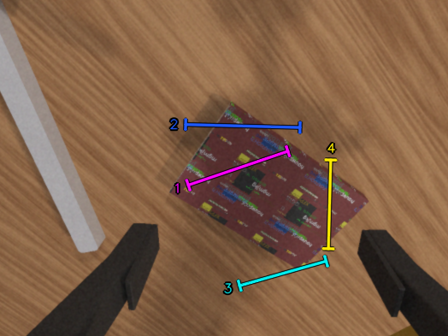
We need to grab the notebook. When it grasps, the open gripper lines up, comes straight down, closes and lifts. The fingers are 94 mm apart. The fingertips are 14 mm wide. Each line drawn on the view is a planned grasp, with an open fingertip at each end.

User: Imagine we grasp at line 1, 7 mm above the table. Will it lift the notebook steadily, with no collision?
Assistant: No
